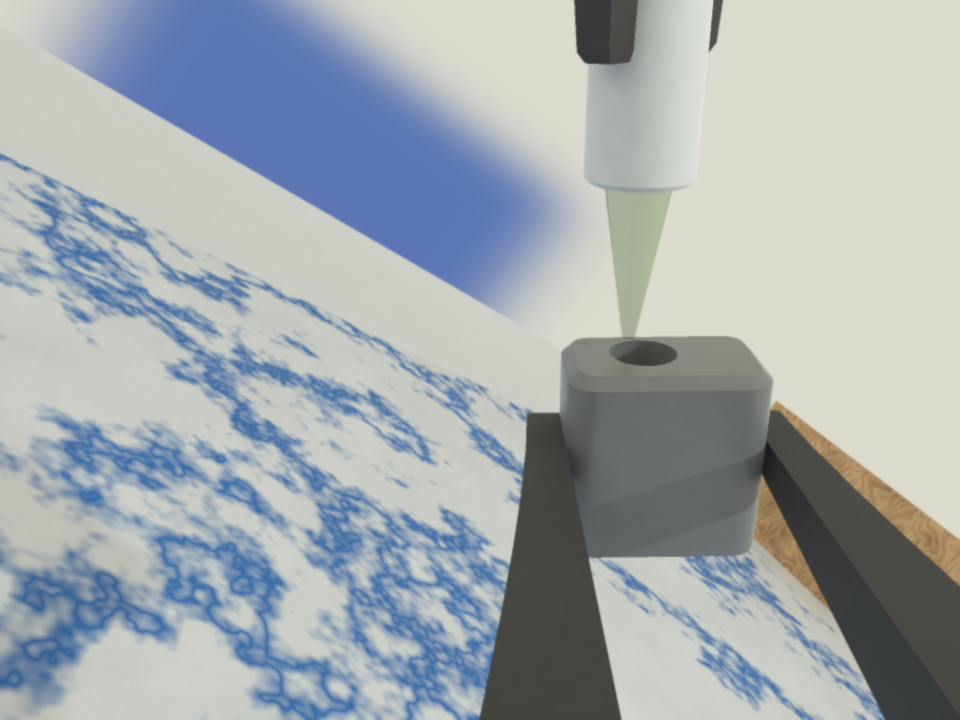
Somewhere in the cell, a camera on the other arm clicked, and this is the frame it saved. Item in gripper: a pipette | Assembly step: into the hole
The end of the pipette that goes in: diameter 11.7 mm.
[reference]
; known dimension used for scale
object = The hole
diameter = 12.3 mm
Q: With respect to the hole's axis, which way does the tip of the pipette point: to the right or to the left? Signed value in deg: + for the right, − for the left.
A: -0.7
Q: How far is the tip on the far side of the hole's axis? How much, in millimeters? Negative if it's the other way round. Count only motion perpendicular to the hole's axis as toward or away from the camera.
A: 1.5
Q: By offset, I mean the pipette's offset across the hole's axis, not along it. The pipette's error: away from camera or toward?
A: Away from the camera.
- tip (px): (628, 336)
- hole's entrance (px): (643, 352)
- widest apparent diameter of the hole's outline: 68 px
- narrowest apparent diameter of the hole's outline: 25 px
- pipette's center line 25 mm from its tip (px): (637, 200)
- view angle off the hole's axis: 67.8 degrees
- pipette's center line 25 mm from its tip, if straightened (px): (635, 200)
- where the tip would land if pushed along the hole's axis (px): (627, 348)
